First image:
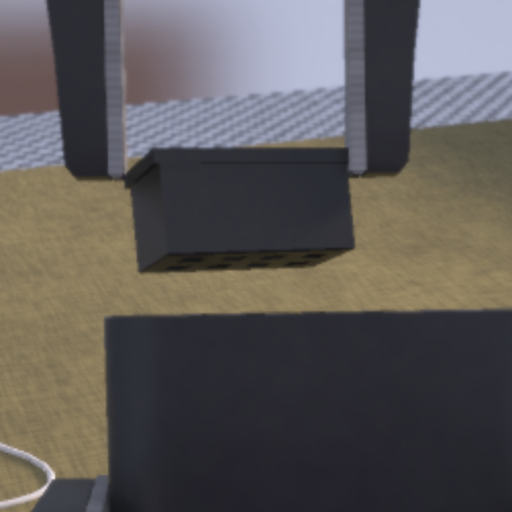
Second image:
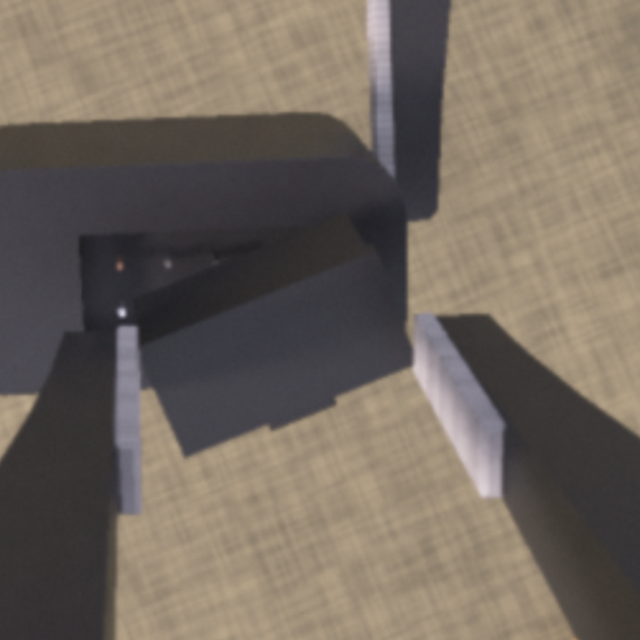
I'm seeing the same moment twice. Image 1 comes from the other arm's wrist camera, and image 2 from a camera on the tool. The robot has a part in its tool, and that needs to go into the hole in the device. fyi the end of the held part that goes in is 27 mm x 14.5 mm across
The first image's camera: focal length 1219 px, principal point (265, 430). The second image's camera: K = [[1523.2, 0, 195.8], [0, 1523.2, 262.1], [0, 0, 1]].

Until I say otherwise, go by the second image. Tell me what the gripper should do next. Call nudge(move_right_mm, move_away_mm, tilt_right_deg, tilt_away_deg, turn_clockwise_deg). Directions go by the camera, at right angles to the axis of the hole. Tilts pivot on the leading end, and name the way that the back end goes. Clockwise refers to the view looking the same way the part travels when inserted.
nudge(-7.4, -1.8, -3, -8, 20)
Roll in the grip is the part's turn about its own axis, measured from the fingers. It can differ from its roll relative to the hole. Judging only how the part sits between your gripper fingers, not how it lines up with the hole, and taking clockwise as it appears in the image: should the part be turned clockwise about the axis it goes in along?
Yes
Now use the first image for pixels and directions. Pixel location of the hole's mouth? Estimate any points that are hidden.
(301, 312)
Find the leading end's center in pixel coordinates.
(245, 262)
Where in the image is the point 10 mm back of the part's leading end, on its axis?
(239, 190)
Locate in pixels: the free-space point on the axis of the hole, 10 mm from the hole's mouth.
(300, 239)
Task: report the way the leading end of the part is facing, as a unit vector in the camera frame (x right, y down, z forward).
[0.09, 1.00, -0.02]
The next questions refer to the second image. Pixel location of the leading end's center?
(259, 306)
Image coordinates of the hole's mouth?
(193, 289)
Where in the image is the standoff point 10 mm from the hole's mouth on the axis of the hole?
(196, 312)
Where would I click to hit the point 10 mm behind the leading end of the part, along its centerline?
(272, 341)
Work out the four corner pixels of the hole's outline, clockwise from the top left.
(78, 235), (303, 225), (305, 343), (85, 353)
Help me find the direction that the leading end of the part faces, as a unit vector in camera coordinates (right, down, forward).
[-0.12, -0.36, 0.92]
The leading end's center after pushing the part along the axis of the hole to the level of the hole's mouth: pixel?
(254, 290)
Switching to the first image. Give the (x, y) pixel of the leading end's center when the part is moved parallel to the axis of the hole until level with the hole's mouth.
(246, 313)
